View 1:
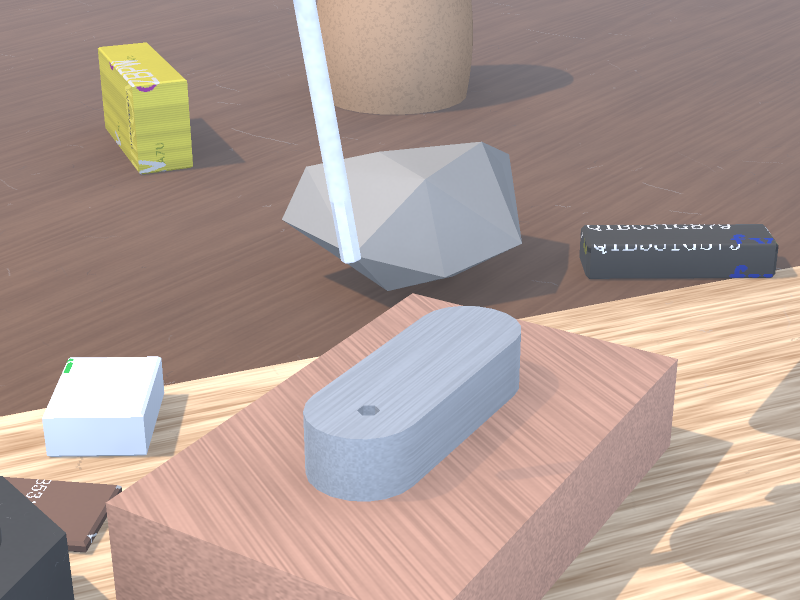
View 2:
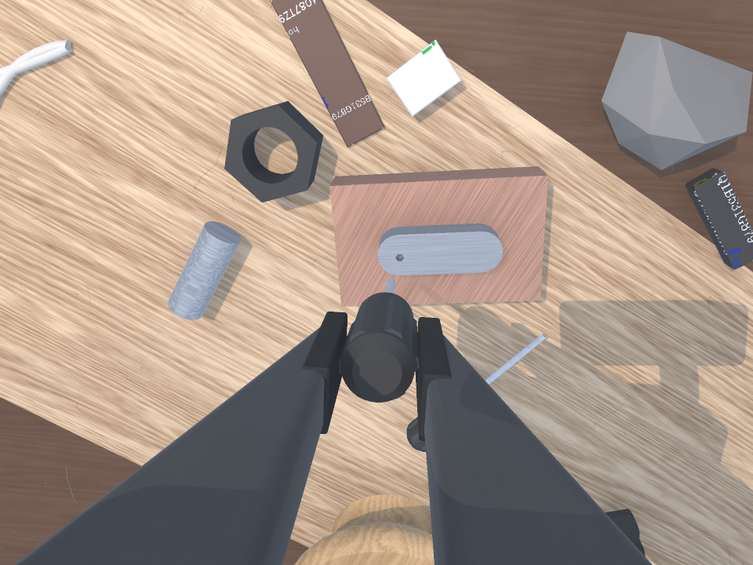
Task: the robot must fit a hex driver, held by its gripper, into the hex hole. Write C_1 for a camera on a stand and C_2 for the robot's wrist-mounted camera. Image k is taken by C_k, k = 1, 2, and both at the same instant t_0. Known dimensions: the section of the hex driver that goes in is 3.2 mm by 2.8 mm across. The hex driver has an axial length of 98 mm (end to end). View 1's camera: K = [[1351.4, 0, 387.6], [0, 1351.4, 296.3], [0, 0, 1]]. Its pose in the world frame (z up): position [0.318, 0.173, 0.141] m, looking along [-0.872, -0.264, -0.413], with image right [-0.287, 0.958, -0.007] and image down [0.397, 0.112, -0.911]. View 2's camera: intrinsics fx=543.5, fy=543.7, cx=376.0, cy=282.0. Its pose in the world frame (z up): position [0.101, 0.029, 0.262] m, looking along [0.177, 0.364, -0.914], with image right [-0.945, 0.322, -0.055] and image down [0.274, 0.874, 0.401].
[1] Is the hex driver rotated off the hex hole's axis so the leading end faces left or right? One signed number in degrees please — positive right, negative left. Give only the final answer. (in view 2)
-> 1

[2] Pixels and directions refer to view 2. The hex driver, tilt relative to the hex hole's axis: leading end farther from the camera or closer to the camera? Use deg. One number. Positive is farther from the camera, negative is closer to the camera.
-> 11

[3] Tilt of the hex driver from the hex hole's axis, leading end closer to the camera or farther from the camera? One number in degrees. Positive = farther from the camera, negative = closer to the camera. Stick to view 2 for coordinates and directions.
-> 11

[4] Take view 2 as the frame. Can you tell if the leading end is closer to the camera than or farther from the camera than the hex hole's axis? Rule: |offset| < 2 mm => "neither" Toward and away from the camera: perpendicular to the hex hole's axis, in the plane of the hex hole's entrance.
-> neither

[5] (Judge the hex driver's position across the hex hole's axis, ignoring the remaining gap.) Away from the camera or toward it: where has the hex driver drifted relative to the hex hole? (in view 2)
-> Toward it

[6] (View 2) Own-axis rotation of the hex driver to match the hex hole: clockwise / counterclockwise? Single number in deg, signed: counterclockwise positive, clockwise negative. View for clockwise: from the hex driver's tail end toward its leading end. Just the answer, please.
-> 6

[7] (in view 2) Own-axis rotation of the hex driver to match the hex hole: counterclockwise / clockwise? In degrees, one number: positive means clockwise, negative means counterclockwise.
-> -6

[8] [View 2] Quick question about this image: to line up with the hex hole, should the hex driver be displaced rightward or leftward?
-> It should be displaced rightward.

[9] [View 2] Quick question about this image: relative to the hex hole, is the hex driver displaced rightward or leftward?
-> It's displaced leftward.

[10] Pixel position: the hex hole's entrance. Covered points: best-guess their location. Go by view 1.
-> [368, 410]

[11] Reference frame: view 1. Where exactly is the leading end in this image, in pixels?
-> [351, 260]

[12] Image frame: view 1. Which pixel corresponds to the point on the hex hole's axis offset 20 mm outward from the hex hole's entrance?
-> [367, 300]

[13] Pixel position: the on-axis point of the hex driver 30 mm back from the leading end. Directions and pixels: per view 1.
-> [317, 70]

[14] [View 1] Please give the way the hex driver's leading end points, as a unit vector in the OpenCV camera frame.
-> [0.16, 0.94, 0.31]

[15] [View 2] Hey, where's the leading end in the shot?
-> [391, 280]

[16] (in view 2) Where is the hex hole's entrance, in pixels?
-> [399, 257]

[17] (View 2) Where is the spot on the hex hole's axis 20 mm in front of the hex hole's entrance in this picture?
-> [399, 274]

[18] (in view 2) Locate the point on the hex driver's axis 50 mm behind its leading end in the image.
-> [385, 315]

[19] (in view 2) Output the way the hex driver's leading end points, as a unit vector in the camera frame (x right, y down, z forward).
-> [0.06, -0.22, 0.97]

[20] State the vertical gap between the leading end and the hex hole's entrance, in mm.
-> 28 mm

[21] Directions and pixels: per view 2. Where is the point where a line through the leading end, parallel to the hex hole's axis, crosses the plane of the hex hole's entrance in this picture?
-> [393, 256]

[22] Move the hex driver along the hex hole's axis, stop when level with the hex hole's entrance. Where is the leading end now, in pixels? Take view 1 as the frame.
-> [354, 416]
